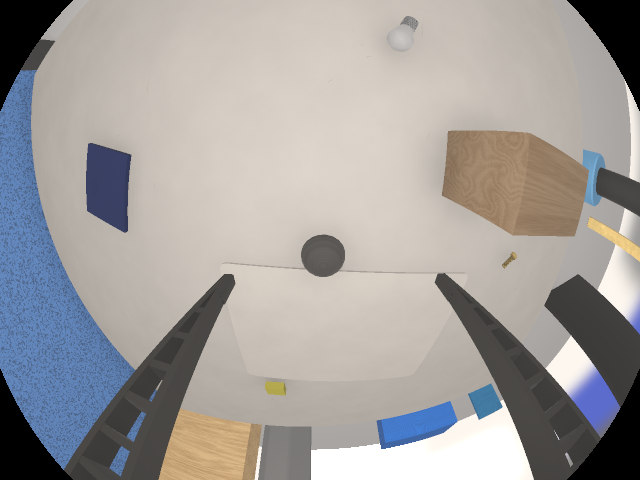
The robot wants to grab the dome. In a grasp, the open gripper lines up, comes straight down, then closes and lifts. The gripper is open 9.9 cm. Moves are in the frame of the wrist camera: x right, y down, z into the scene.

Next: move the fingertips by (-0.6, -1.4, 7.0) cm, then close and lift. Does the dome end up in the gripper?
No.
